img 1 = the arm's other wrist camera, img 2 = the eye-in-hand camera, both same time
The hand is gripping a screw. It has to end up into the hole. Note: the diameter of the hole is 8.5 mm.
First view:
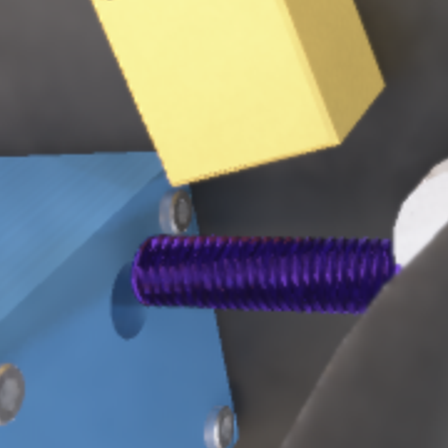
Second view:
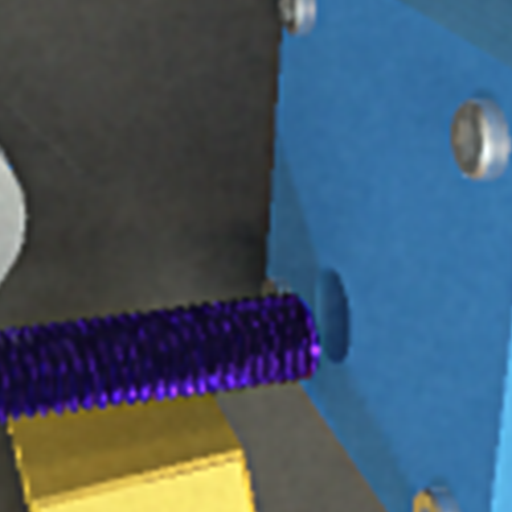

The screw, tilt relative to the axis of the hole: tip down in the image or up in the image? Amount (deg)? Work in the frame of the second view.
up, 4°

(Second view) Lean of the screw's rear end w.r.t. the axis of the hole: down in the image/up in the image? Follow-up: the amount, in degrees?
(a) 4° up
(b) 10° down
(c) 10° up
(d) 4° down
d

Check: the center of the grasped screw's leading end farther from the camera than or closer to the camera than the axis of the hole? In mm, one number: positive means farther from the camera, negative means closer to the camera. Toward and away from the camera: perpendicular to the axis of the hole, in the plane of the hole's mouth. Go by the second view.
2.6

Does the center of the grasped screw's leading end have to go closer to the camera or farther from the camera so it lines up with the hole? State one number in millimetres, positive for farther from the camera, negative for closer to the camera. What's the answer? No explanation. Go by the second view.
-2.6

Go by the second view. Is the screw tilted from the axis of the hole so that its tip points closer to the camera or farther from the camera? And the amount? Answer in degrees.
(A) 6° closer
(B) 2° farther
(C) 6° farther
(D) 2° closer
C

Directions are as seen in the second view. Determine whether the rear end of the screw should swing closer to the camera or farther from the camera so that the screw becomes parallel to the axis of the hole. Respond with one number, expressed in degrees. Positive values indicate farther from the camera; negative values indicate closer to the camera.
6
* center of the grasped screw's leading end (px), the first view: (151, 270)
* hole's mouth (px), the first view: (131, 299)
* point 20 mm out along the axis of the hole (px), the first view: (305, 295)
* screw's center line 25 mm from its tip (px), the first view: (358, 275)
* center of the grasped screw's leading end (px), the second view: (300, 335)
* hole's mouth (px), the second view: (332, 314)
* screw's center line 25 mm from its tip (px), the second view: (32, 370)
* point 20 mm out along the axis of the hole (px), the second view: (108, 325)
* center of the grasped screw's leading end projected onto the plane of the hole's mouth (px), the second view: (323, 334)
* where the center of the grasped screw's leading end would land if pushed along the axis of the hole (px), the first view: (133, 270)

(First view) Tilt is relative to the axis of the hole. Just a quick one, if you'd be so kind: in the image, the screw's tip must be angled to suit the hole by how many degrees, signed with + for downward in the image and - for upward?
+3°

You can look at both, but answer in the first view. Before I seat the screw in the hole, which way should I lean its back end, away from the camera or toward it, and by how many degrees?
Away from the camera, by 7 degrees.
